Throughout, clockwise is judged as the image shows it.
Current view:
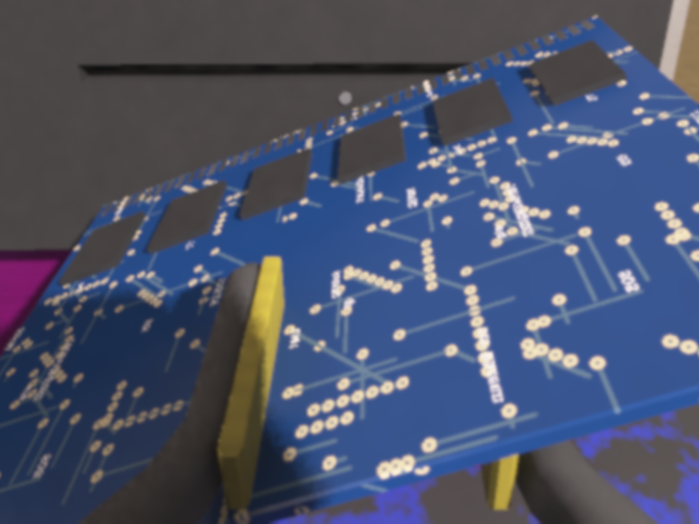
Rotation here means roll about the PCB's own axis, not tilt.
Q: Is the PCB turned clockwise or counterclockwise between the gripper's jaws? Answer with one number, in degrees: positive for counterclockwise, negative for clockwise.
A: 22.9
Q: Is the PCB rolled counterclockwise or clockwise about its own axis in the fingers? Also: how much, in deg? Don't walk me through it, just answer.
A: counterclockwise, 22.9°
